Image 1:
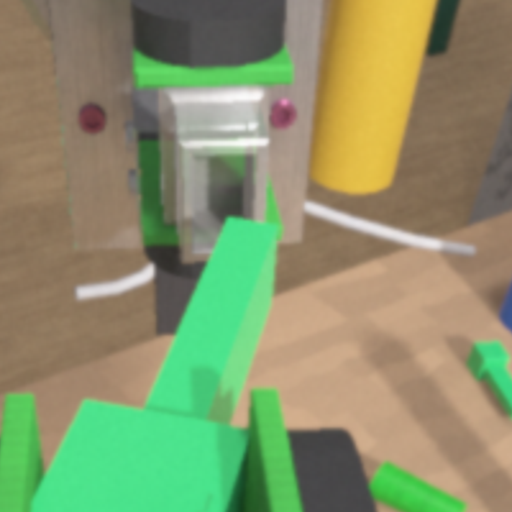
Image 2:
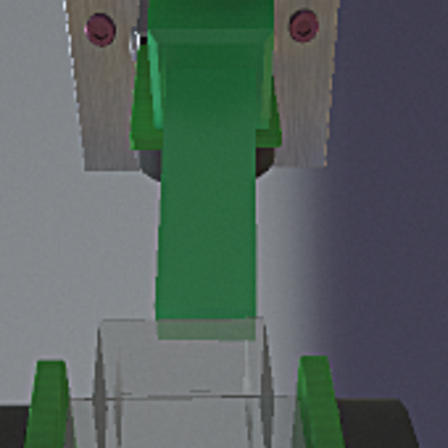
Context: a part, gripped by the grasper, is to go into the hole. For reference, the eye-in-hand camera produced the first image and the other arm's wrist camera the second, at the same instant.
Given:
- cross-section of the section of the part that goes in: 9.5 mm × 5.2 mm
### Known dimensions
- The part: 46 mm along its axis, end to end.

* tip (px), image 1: (250, 262)
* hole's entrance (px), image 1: (223, 205)
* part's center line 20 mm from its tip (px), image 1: (204, 379)
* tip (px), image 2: (206, 324)
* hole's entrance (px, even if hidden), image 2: (182, 361)
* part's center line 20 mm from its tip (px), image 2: (209, 167)
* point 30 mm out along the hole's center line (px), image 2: (179, 190)
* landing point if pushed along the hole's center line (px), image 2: (208, 380)
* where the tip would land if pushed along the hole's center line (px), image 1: (242, 224)
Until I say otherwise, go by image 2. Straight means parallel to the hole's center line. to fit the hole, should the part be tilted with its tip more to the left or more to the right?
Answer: right
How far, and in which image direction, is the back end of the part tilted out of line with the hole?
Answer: 3° to the right
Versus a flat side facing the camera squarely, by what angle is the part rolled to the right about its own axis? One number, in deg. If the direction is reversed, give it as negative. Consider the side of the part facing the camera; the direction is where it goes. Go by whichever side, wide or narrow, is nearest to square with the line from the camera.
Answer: -2
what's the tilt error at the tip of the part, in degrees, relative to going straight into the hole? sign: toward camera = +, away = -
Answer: -18°
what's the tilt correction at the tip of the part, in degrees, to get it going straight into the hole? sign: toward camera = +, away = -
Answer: +18°
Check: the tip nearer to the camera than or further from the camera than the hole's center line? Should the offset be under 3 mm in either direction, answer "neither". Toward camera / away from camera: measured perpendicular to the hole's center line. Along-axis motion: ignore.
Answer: neither
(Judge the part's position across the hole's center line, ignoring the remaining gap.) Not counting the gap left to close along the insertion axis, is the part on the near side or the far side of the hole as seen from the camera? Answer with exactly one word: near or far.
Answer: far
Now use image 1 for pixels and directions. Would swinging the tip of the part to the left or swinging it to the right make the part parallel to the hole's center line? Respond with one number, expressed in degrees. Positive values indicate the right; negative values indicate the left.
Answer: -18
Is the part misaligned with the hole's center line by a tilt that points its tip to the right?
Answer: yes
